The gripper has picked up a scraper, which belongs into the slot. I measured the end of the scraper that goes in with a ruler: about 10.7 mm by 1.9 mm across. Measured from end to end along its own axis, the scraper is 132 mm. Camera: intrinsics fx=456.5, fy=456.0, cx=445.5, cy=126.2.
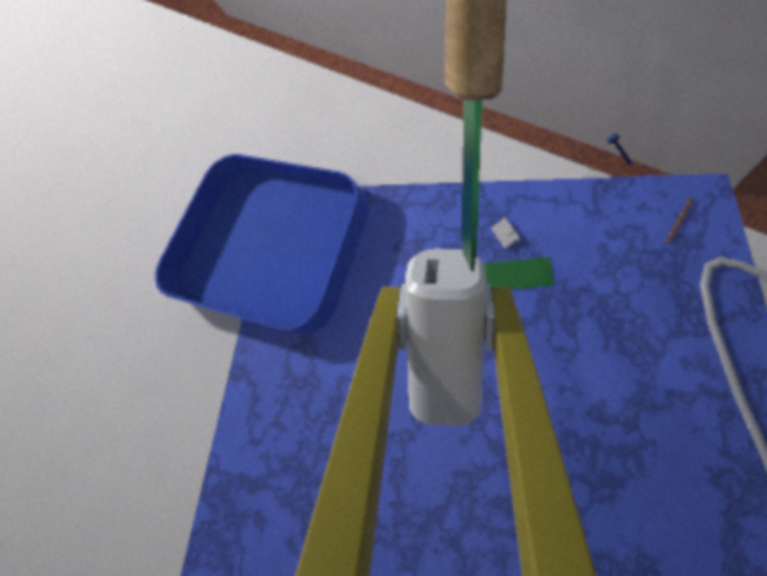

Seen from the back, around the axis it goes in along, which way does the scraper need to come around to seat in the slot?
Clockwise

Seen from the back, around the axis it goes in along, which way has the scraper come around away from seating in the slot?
Counterclockwise

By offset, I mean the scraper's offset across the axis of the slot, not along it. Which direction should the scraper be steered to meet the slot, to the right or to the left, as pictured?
It should be steered to the left.
